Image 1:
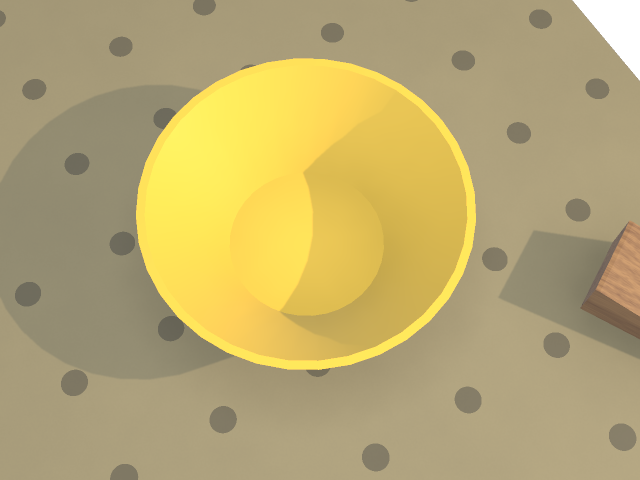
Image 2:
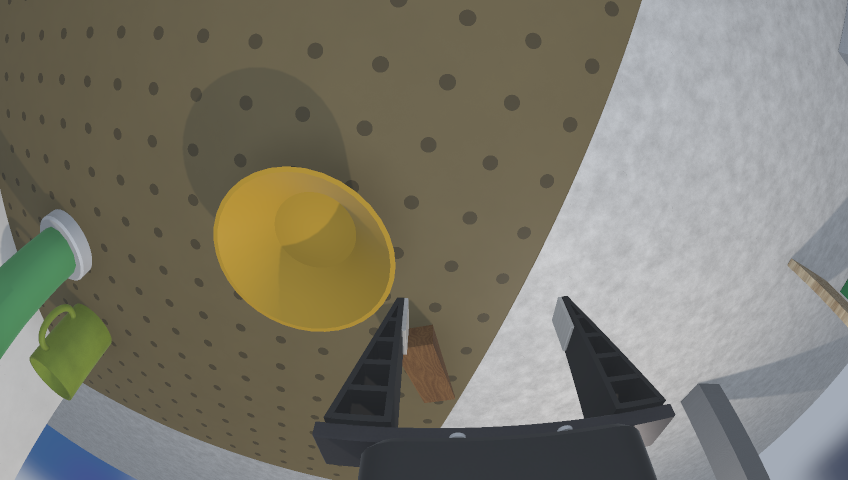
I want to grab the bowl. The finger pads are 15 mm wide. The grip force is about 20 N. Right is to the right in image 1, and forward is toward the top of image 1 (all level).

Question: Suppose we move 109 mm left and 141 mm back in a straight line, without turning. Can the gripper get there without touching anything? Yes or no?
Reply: Yes
